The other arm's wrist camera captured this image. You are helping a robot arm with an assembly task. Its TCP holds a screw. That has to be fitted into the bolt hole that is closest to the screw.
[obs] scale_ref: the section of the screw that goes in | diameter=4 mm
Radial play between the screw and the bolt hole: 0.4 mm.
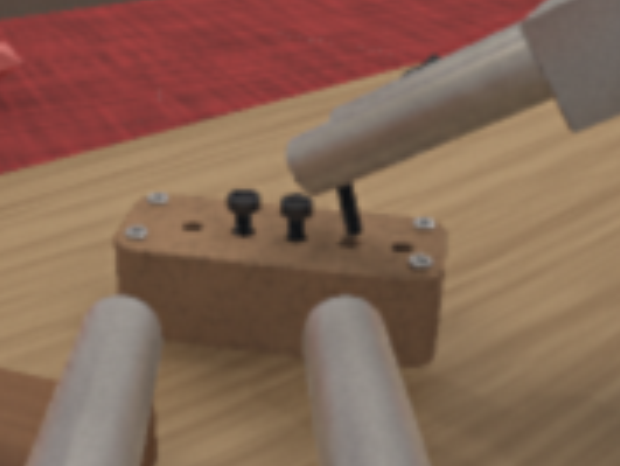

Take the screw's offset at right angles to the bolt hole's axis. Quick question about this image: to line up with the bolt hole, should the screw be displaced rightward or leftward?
It should be displaced leftward.
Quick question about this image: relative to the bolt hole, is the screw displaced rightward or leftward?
It's displaced rightward.
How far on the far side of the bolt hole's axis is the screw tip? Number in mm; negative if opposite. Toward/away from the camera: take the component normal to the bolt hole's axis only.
-3.8
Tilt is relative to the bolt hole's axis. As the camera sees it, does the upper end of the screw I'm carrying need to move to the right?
Yes
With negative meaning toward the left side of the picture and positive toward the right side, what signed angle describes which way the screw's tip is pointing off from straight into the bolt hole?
+15°
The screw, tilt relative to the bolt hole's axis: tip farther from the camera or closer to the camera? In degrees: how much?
Can't tell exactly from this view: probably between 10° closer and 25° farther. A closer look or another angle would help.
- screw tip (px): (354, 233)
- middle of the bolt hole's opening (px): (348, 241)
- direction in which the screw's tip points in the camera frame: [0.24, 0.94, 0.23]
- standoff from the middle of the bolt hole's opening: 4.3 mm
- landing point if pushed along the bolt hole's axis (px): (353, 250)
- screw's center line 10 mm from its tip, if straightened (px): (357, 192)
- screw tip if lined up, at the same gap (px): (349, 224)
